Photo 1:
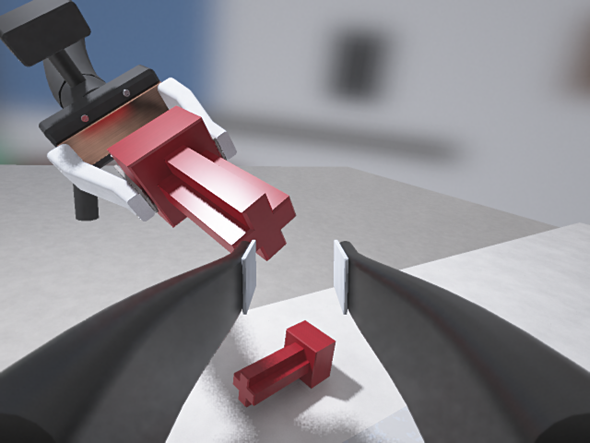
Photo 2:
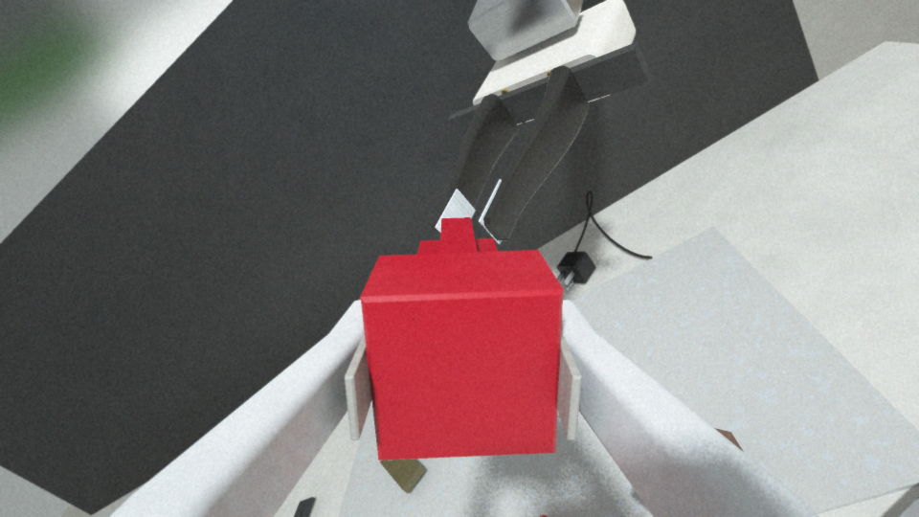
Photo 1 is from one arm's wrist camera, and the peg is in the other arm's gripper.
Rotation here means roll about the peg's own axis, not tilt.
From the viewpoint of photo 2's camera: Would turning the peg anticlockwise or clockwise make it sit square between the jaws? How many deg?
2° clockwise
